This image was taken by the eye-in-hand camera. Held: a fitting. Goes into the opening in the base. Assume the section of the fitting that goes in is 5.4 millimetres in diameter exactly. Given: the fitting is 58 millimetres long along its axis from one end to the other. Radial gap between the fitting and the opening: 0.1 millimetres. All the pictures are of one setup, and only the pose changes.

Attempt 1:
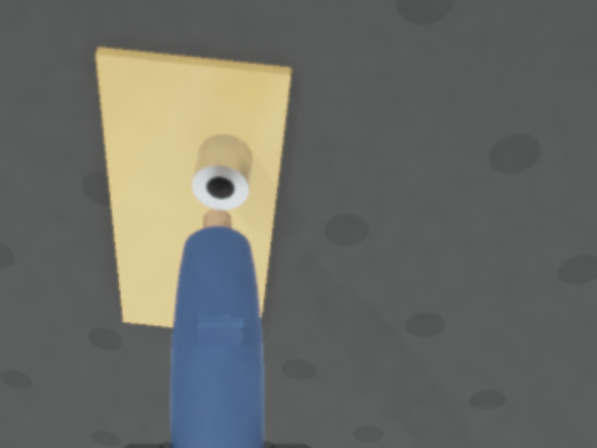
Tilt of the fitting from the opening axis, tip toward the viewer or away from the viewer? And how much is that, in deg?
1 degree toward

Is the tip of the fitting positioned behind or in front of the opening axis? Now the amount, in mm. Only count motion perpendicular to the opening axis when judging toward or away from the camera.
2 mm behind

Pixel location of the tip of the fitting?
(217, 218)

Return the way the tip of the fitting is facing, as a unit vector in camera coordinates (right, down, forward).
[-0.01, -0.87, 0.49]

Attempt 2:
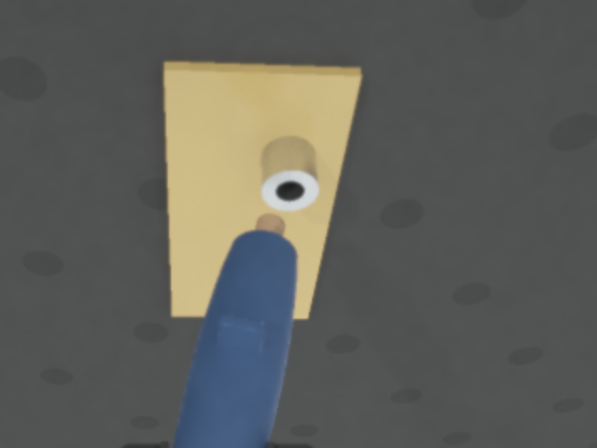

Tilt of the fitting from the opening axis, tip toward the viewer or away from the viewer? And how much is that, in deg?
4 degrees away

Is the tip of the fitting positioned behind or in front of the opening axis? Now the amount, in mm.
1 mm behind

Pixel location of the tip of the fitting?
(271, 223)

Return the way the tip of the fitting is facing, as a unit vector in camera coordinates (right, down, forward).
[0.19, -0.85, 0.48]

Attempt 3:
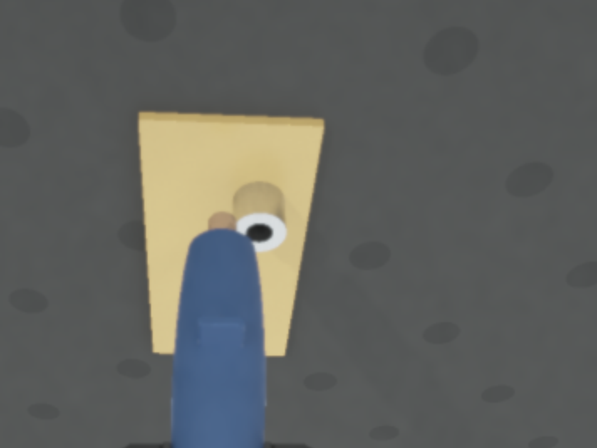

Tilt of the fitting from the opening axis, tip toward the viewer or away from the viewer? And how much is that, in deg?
1 degree away

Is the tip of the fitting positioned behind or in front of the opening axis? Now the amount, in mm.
8 mm in front

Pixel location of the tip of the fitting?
(222, 221)

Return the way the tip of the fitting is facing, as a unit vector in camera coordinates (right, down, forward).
[0.01, -0.87, 0.50]

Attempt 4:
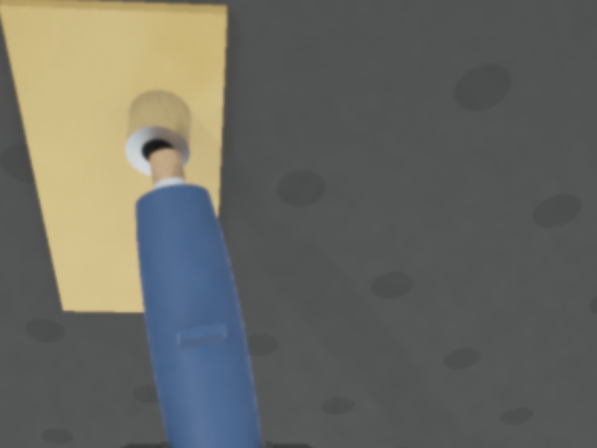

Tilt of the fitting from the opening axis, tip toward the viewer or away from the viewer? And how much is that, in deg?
21 degrees toward

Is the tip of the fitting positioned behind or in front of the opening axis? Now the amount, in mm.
0 mm

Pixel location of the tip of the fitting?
(164, 157)

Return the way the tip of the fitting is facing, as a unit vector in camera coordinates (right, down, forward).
[-0.18, -0.98, 0.12]

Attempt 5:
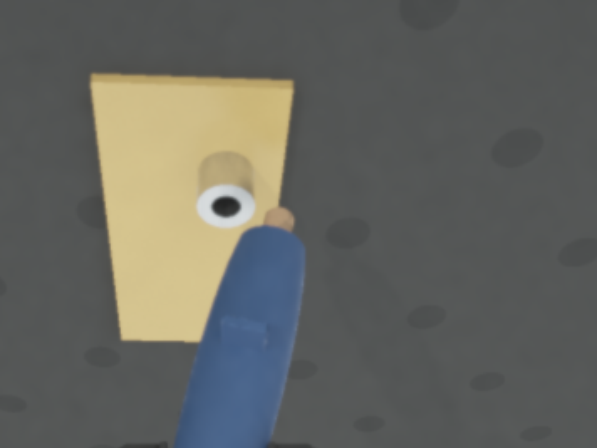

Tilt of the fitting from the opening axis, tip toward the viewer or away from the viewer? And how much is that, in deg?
1 degree toward

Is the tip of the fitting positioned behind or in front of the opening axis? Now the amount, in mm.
1 mm behind

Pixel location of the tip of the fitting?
(279, 217)

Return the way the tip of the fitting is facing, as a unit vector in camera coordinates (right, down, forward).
[0.22, -0.87, 0.45]

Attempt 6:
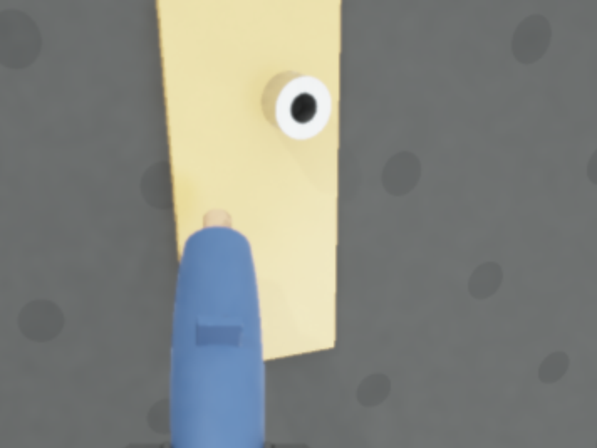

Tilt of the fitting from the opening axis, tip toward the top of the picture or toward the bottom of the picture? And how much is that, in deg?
30 degrees up

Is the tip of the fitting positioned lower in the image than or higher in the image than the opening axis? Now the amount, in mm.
18 mm lower

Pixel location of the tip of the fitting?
(217, 218)

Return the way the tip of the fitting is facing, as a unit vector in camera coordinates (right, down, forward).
[-0.01, -0.87, 0.49]
